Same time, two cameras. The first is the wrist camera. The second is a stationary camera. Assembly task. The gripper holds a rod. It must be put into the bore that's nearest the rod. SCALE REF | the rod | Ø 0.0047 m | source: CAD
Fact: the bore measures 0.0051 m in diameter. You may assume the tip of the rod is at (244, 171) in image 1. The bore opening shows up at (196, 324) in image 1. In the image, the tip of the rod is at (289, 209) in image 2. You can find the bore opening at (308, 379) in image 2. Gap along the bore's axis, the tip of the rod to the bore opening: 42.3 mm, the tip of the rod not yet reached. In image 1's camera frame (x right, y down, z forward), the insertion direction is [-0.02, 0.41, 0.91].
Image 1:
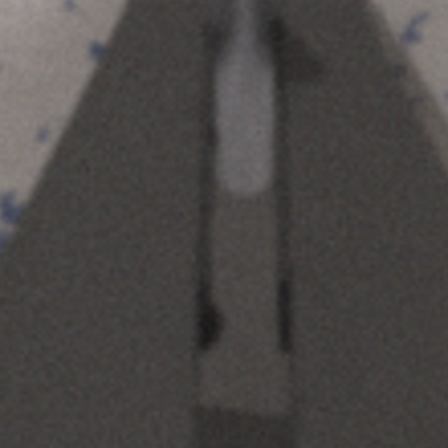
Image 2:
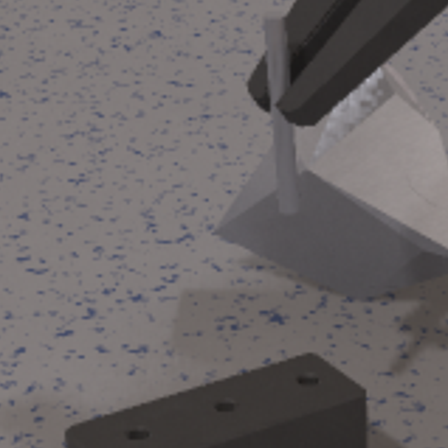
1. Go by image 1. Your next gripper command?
Swing the rod's top 2.8° towards the camera, pivoting on its tip. Shift the rod 4.2 mm left. Then push it straight in.
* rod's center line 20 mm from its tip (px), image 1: (244, 69)
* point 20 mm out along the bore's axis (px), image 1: (196, 257)
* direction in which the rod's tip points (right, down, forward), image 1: [0.00, 0.46, 0.89]
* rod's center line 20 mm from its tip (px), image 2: (283, 127)
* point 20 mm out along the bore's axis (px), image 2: (305, 304)
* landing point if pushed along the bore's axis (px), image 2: (297, 373)
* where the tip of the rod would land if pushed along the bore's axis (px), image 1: (238, 324)
